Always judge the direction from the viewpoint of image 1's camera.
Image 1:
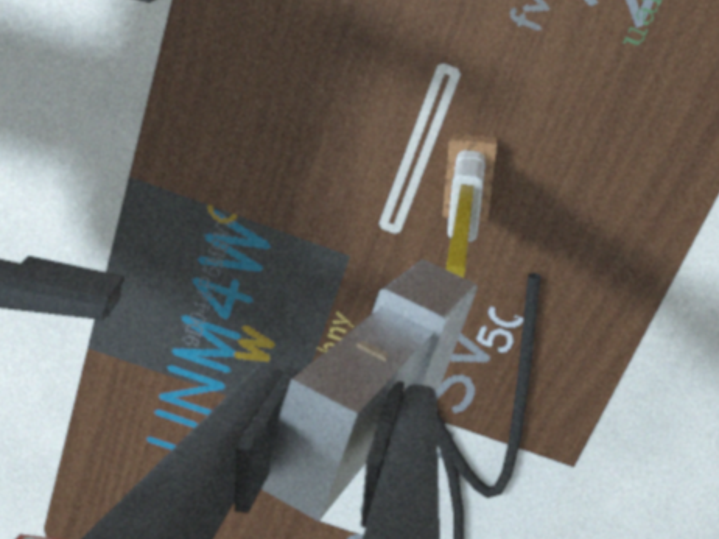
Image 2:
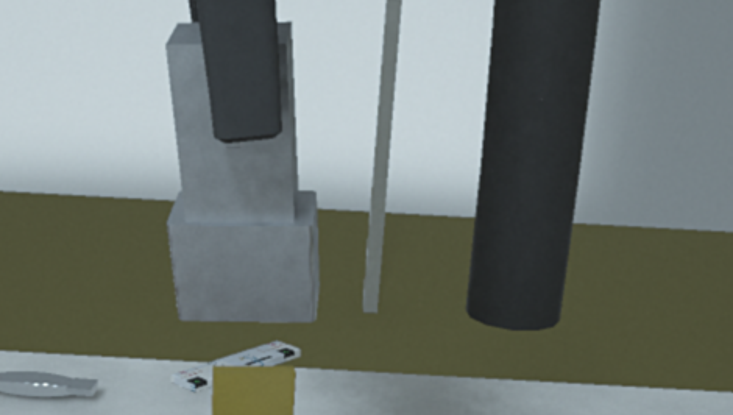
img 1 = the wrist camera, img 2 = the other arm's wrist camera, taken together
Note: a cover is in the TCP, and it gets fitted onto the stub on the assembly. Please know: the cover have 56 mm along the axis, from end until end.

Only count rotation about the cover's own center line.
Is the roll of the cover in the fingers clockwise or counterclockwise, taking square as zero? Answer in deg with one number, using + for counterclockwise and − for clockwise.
-14
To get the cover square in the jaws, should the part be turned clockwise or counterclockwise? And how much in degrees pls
14° counterclockwise
